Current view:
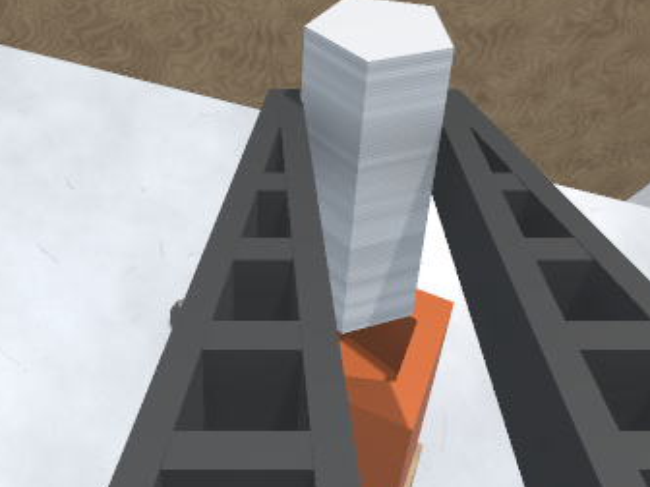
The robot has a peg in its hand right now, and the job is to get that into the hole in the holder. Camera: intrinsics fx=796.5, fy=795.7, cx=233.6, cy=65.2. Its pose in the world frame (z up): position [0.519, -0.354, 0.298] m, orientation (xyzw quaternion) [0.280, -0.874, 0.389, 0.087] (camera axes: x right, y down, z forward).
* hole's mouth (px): [355, 330]
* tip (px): [354, 286]
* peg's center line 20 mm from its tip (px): [364, 188]
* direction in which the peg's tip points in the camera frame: [0.00, 0.87, 0.50]
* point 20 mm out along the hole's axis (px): [367, 256]
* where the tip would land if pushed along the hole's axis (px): [344, 357]
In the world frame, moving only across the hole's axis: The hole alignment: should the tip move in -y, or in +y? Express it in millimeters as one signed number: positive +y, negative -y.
-6.1
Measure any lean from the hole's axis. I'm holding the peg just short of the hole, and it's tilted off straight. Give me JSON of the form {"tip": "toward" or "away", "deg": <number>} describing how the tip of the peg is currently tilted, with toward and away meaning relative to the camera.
{"tip": "toward", "deg": 6}
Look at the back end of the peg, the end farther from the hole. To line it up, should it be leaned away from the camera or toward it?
Toward it
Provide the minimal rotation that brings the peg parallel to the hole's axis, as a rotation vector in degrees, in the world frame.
[-5, -3, 2]
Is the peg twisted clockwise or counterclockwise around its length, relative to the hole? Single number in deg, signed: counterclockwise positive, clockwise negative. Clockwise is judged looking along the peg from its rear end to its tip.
26
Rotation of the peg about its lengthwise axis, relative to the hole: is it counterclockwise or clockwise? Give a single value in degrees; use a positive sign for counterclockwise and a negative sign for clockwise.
26
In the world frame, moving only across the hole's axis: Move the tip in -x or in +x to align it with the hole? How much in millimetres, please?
0.1 mm -x
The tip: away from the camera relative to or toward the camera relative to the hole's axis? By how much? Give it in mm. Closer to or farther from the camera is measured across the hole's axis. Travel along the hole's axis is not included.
6.0 mm toward
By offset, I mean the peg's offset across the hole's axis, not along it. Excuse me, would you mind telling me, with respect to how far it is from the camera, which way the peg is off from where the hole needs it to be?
Too near the camera
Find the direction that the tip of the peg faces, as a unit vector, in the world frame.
[-0.45, 0.11, -0.89]
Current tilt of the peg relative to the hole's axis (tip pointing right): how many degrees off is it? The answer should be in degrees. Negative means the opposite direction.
2
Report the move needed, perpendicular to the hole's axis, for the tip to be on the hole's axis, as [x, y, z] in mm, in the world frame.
[-0.1, -6.1, 0.0]
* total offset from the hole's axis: 6.1 mm
